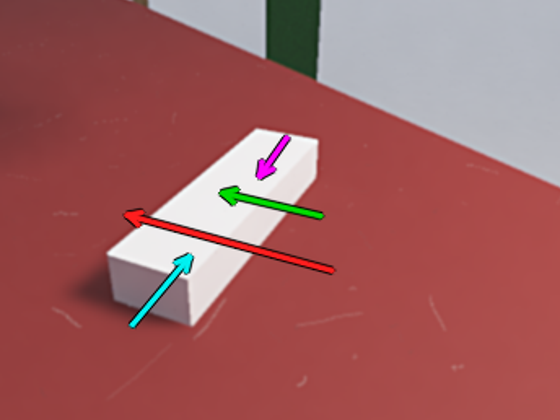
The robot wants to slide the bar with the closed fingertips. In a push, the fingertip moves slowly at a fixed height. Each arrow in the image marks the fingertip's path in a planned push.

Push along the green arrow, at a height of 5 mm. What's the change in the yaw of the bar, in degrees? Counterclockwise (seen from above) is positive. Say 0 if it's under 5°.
37
